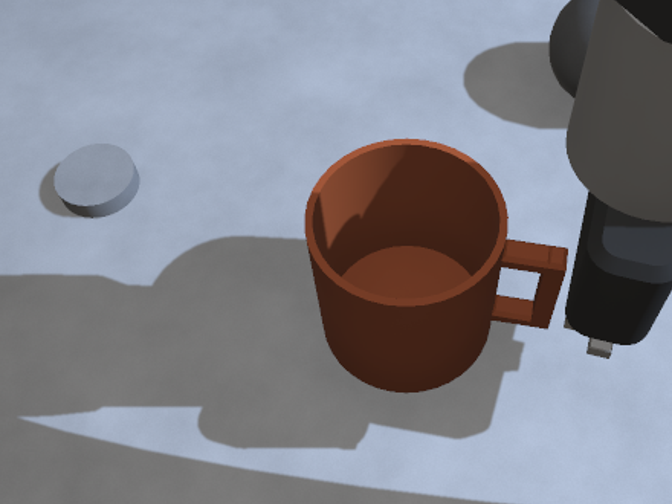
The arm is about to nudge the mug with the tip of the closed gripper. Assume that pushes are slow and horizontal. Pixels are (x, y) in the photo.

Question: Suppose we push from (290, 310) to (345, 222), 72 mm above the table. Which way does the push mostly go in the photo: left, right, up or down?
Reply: up

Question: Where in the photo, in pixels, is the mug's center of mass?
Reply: (418, 280)

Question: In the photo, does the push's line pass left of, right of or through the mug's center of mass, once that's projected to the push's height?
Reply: Left of it

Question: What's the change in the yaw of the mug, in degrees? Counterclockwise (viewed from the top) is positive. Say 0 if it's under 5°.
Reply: -33
